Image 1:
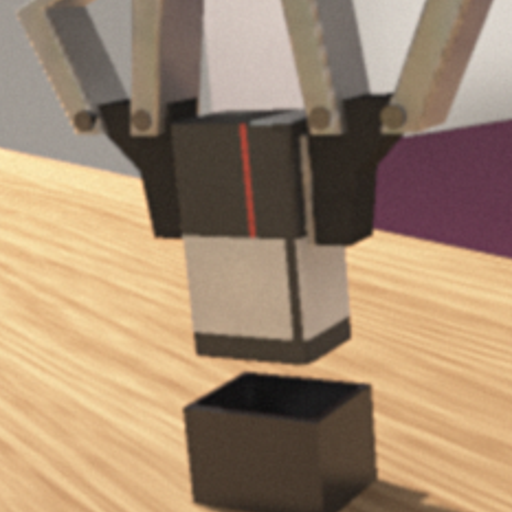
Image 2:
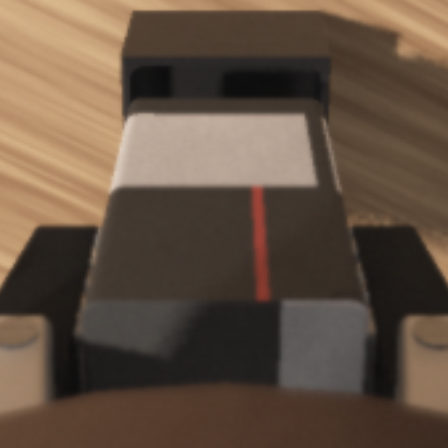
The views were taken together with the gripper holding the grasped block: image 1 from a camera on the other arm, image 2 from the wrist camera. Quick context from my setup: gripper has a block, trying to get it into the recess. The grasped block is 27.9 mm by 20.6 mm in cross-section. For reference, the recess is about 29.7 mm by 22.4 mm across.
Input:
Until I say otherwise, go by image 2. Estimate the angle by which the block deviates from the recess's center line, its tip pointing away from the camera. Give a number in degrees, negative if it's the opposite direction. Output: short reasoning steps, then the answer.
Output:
If it were straight, the block would be seen about 28° from end-on
It's seen about 28° from end-on
Its rear end leans 28 - 28 = 0°
Final answer: 0
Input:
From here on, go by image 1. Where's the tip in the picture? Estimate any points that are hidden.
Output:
(274, 347)
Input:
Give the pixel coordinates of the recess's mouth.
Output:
(278, 394)
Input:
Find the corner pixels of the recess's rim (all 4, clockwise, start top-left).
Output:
(191, 404), (246, 372), (363, 384), (313, 419)
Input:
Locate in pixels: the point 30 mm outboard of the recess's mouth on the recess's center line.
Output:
(266, 257)
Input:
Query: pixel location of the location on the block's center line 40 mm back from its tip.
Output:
(257, 158)
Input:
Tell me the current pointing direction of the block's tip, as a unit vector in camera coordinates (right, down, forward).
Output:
[0.07, 0.96, 0.26]
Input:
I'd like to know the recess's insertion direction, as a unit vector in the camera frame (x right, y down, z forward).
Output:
[0.07, 0.96, 0.27]
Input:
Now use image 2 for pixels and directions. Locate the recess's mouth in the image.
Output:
(225, 130)
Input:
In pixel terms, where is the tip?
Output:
(226, 161)
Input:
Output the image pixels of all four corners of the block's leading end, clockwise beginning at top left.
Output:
(128, 97), (323, 98), (318, 222), (133, 221)
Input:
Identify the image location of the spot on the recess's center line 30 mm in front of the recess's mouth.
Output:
(225, 232)
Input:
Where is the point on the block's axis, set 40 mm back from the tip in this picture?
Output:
(225, 333)
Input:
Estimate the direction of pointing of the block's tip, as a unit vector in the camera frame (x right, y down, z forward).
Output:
[0.00, -0.36, 0.93]
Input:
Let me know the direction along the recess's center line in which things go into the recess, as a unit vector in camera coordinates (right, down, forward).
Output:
[0.00, -0.36, 0.93]
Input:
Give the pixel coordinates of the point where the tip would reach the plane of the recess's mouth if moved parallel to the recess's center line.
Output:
(225, 130)
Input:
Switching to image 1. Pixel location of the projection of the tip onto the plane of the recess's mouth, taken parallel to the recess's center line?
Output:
(278, 394)
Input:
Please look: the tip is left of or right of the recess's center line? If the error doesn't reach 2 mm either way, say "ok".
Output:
ok
